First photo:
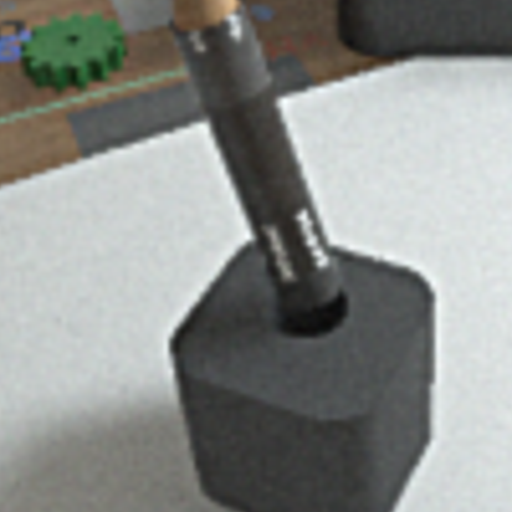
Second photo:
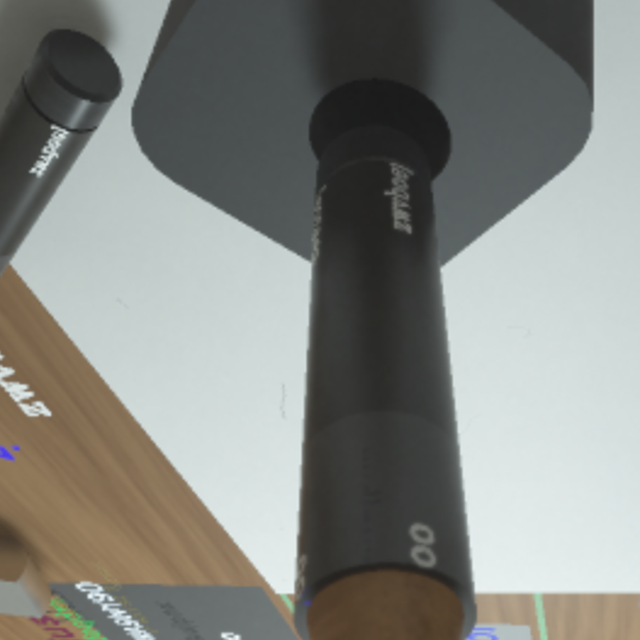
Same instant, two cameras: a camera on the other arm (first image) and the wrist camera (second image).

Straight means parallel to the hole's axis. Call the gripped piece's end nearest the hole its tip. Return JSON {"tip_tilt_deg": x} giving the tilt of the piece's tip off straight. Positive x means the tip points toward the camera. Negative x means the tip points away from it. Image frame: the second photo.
{"tip_tilt_deg": -14}

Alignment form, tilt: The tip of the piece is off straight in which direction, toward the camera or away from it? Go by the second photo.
The tip is off straight by 14° away from the camera.

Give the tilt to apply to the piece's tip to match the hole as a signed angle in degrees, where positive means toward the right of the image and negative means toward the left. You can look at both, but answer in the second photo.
+6°

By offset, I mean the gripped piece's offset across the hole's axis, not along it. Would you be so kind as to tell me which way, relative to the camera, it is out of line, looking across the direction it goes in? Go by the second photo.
Away from the camera

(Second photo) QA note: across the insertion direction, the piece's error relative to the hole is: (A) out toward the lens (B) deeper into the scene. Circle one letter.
B

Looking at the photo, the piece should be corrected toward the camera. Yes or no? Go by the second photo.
Yes
